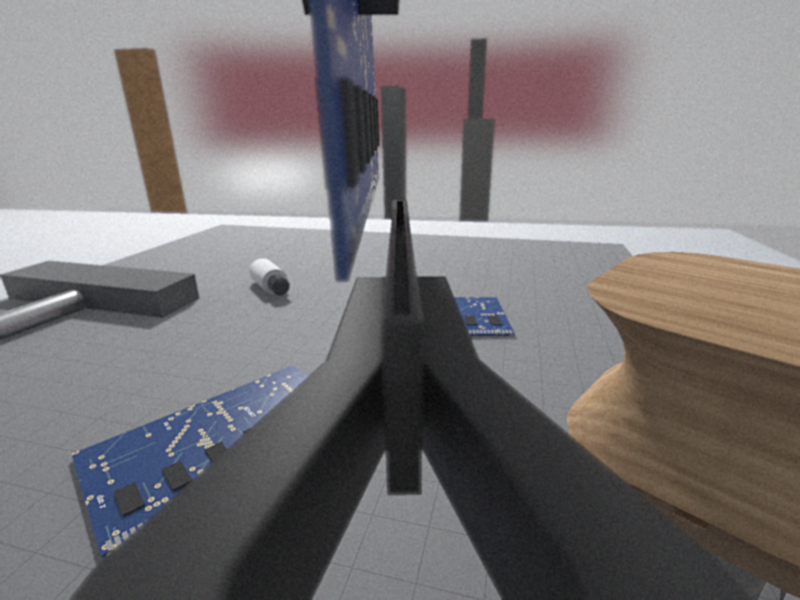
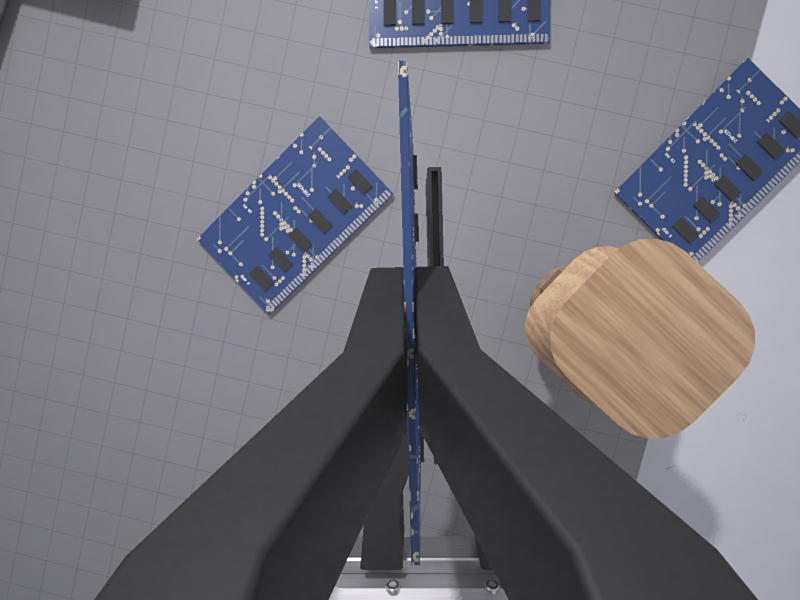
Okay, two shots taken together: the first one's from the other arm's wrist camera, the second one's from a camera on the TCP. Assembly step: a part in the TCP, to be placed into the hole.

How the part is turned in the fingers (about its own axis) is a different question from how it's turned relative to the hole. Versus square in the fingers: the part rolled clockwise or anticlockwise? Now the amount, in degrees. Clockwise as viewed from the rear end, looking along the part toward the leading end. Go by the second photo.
0 degrees
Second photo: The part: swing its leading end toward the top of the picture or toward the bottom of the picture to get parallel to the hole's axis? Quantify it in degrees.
Down, 3 degrees
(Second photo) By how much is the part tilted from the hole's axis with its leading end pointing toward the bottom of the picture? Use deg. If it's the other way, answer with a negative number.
-3
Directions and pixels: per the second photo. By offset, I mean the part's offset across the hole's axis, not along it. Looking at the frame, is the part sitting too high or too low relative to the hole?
Too high
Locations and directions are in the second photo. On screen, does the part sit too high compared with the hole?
Yes
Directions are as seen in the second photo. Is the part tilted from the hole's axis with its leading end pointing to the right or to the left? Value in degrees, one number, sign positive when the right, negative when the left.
+1
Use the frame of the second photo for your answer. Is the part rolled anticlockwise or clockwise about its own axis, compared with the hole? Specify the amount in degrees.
0 degrees
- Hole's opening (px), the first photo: (400, 230)
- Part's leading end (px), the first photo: (367, 207)
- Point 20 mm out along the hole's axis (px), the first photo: (398, 124)
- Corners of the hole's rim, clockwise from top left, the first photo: (396, 201), (403, 201), (410, 308), (392, 308)
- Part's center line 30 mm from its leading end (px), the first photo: (357, 44)
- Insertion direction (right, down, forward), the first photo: [0.02, 0.94, 0.35]
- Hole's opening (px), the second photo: (437, 316)
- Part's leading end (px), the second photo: (414, 301)
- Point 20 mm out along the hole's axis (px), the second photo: (441, 321)
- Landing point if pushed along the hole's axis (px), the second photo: (414, 301)
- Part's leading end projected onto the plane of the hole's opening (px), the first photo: (368, 226)
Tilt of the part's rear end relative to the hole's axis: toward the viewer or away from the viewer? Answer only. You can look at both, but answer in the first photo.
Toward
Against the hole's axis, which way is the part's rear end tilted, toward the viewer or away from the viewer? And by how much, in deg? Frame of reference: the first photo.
Toward, 2 degrees
